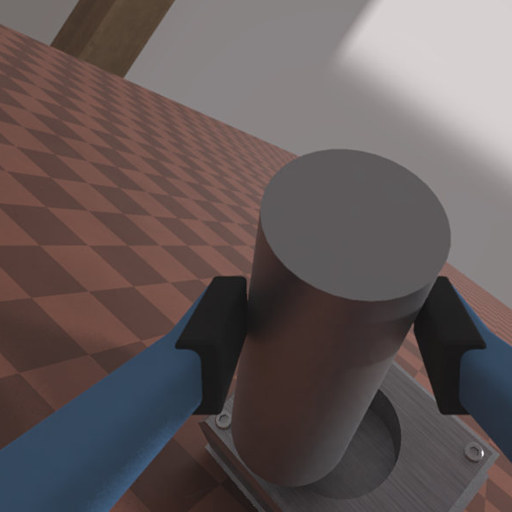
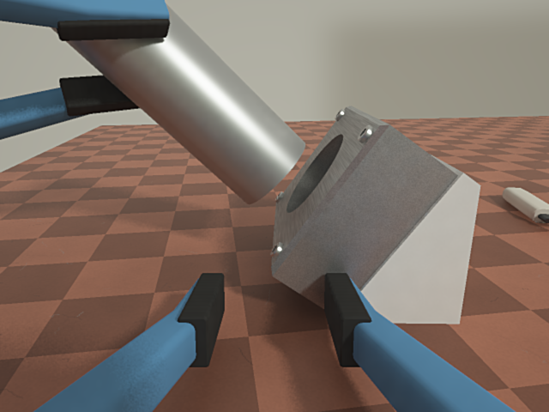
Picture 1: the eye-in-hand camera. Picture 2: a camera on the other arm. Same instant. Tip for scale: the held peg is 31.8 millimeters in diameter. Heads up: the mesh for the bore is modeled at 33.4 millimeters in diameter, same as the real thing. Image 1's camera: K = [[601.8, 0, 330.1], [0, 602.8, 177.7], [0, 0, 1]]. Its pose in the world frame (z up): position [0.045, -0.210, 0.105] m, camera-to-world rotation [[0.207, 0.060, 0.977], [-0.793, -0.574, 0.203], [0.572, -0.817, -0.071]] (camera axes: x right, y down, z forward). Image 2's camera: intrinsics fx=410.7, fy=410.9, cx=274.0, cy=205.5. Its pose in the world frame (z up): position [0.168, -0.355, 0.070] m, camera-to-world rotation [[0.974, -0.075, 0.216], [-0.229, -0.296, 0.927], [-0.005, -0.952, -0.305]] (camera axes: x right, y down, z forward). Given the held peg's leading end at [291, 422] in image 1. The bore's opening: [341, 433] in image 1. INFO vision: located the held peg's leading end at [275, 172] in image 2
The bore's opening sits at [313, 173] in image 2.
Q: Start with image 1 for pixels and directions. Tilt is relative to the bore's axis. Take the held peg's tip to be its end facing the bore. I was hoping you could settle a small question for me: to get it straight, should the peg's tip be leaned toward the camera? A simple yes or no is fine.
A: No

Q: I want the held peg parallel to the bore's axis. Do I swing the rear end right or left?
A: left

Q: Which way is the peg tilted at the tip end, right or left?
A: Left
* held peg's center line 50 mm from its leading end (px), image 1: [321, 327]
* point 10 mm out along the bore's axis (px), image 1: [341, 421]
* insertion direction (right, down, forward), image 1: [0.00, 0.64, 0.77]
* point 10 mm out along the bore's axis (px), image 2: [290, 157]
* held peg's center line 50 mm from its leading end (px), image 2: [172, 75]
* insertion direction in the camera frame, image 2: [0.82, 0.55, 0.15]
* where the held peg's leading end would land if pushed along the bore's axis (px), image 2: [297, 187]
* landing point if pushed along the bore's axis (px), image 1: [293, 434]
